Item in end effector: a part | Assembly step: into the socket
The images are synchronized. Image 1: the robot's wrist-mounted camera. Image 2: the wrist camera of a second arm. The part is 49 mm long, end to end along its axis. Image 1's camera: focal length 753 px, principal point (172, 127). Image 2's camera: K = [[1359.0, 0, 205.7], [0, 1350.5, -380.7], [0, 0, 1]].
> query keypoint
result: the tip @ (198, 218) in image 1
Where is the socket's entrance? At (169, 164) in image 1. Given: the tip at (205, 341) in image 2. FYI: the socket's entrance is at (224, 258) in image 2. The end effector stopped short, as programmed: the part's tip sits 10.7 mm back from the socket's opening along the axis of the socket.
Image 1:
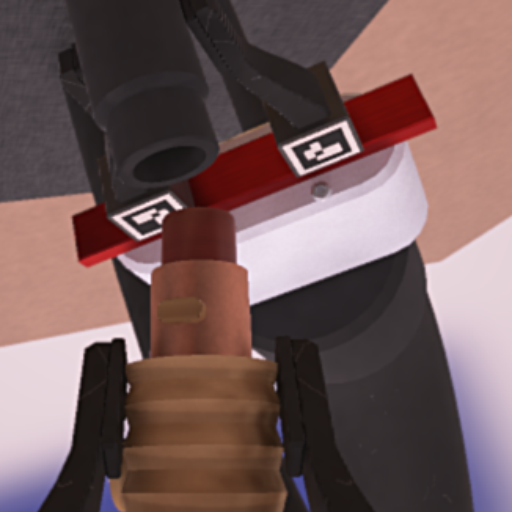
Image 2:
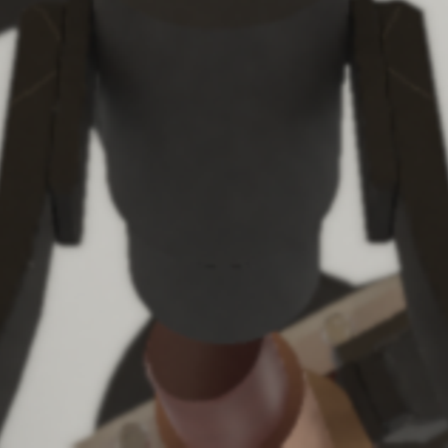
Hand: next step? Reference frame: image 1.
Tilt the part's rear end 15° right, pivoting on its tip. Shift the part 2.0 mm left. Then push it straight in.
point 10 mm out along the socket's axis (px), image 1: (185, 218)
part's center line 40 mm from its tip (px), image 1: (203, 489)
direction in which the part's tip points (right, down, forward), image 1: [0.00, -0.90, 0.44]
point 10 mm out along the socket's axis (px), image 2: (225, 330)
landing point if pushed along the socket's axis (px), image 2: (203, 264)
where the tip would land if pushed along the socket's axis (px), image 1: (181, 161)
